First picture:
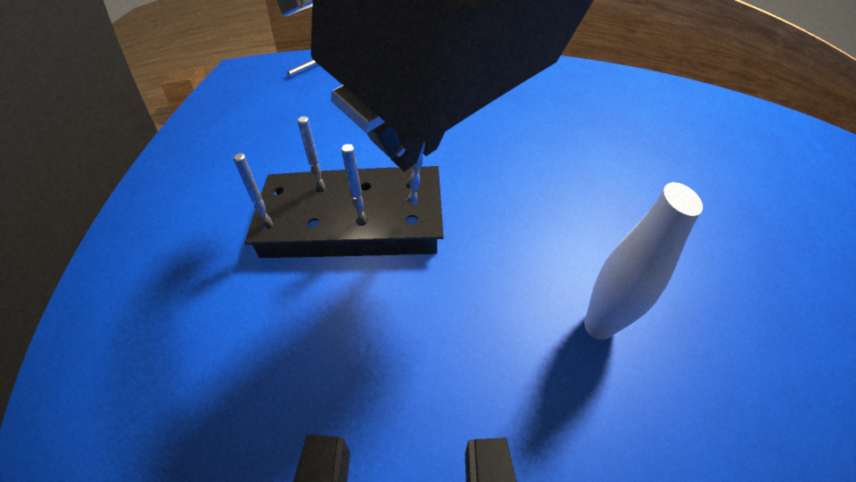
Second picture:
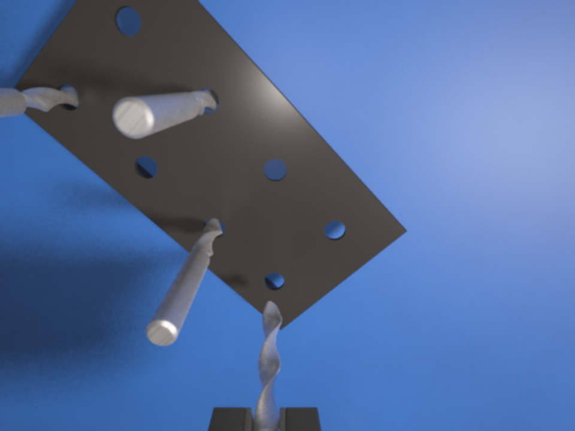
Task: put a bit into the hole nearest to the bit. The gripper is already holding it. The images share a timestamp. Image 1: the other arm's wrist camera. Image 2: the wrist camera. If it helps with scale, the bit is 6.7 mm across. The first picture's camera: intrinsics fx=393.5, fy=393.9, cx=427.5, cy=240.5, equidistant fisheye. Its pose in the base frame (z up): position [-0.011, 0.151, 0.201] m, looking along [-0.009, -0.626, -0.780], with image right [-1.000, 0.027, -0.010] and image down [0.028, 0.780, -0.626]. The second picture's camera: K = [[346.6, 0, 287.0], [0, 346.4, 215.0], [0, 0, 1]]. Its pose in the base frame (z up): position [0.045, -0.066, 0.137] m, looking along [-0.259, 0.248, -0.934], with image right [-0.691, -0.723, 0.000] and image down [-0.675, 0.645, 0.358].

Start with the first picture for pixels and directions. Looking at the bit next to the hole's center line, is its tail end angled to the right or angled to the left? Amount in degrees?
6° right
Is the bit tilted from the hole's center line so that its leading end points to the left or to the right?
left
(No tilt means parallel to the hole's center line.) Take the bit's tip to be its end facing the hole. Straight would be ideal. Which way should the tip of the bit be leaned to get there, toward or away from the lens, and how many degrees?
Toward the lens, 7°
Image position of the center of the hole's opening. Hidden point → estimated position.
[412, 219]
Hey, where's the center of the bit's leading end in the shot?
[411, 201]
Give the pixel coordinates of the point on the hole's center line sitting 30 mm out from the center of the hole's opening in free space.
[409, 184]
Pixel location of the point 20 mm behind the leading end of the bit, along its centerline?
[414, 179]
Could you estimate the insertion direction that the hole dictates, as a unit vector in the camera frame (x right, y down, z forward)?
[0.01, 0.63, 0.78]
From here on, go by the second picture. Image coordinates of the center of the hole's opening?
[274, 281]
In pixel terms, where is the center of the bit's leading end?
[272, 307]
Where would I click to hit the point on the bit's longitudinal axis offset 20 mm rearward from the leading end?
[270, 356]
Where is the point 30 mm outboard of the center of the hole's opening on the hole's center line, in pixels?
[270, 333]
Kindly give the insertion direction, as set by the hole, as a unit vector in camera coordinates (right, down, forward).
[0.00, -0.36, 0.93]
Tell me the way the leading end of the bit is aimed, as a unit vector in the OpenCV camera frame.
[0.00, -0.50, 0.86]
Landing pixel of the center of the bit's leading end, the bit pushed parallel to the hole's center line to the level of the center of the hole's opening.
[274, 282]
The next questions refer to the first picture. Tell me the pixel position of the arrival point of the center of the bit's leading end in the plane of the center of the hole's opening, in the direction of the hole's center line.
[412, 219]
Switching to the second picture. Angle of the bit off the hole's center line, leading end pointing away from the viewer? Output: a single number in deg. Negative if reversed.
-9
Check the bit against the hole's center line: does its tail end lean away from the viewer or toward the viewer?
away
